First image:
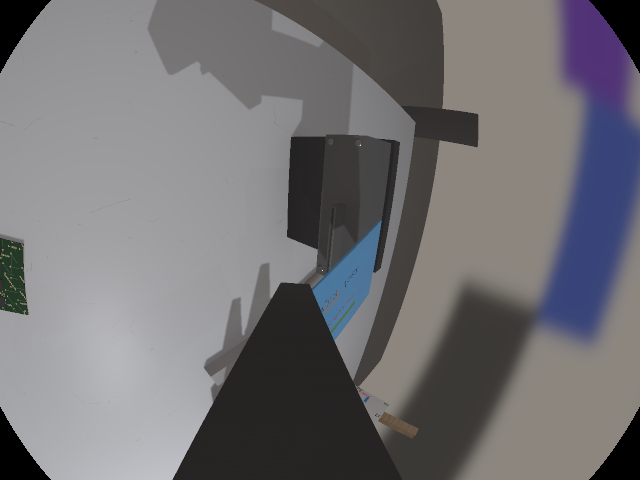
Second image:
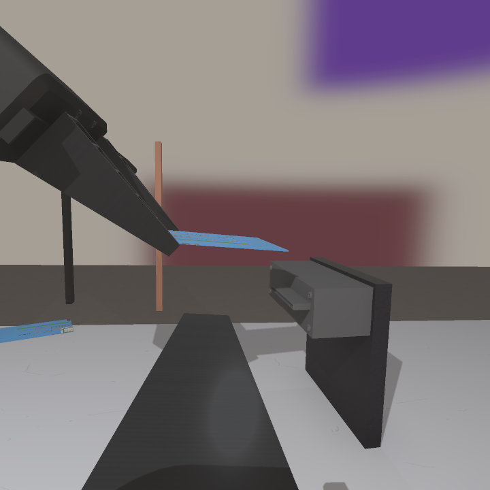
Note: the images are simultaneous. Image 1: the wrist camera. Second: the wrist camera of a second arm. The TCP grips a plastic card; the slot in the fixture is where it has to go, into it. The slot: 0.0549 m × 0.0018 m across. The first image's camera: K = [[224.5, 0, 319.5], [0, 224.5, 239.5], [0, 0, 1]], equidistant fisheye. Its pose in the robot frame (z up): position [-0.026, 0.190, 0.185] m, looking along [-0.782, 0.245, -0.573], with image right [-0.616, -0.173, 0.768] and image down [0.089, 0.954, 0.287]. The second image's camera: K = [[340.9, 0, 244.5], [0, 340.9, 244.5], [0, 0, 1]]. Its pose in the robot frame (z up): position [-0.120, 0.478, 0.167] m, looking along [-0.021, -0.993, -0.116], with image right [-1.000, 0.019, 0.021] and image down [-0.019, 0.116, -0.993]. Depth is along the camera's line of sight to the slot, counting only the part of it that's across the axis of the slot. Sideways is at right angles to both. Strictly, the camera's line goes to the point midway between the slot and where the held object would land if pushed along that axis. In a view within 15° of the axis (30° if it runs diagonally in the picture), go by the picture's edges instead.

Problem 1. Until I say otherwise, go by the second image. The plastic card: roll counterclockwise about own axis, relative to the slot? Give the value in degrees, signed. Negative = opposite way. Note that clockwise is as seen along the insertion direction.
-3
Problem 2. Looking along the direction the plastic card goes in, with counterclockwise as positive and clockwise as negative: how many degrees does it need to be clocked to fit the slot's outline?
3°
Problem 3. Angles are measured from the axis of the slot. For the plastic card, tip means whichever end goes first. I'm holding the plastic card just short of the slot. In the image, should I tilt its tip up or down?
Up
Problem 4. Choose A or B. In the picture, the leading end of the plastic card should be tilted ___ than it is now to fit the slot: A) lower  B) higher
B
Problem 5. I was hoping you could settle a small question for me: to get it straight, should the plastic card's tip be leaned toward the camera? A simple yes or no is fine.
Yes
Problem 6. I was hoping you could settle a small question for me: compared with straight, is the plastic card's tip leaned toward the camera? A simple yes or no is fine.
No
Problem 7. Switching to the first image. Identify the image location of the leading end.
[374, 260]
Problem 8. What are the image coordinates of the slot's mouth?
[329, 246]
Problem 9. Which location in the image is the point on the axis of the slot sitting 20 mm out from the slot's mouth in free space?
[310, 254]
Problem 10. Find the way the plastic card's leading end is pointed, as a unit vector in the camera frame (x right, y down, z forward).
[0.57, -0.44, 0.70]
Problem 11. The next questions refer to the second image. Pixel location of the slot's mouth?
[280, 295]
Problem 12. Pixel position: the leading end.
[271, 243]
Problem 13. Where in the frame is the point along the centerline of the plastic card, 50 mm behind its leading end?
[205, 238]
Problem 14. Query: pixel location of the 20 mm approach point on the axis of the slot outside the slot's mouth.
[254, 296]
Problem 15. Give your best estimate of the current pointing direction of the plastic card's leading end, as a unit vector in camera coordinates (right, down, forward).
[0.93, 0.07, 0.37]
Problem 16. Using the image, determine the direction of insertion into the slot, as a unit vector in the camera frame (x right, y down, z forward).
[0.98, 0.00, 0.19]
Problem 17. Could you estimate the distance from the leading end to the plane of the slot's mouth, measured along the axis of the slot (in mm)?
6.9 mm
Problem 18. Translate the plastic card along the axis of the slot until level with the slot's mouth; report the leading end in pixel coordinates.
[280, 243]
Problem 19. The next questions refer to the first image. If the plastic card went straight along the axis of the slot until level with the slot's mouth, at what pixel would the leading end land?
[379, 257]
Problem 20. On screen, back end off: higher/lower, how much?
Lower, 11°
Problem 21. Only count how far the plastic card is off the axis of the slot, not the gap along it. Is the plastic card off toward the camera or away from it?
toward
